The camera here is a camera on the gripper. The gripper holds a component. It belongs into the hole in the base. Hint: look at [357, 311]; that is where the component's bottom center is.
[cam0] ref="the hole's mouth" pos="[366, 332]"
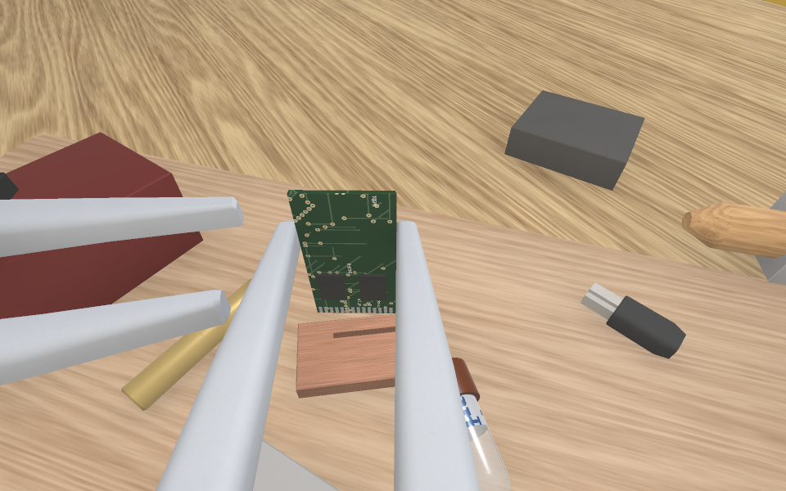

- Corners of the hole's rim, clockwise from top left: [333, 333], [398, 326], [399, 331], [333, 338]
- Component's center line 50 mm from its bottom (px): [344, 214]
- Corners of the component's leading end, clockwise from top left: [318, 309], [396, 310], [396, 313], [317, 312]
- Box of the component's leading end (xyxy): [317, 309, 396, 313]
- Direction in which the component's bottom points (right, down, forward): [0.00, 0.67, 0.74]
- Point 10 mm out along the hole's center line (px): [365, 320]
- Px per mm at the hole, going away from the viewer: 1.9
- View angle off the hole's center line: 31°
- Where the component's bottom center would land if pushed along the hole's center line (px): [361, 357]
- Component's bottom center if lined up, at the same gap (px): [363, 284]
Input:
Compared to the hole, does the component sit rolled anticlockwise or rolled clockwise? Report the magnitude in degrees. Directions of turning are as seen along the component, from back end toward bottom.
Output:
Clockwise, 8°
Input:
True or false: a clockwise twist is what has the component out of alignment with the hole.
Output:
True
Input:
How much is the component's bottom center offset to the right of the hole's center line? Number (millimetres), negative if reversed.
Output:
-3.2
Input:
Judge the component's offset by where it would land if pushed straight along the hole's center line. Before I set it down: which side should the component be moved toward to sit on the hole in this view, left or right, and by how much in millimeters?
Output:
Right, 3.2 millimeters
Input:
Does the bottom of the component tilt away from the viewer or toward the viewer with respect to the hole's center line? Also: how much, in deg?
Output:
Away, 1°
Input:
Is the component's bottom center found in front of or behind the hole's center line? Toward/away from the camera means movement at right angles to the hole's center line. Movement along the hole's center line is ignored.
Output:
In front
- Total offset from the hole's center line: 12.9 mm
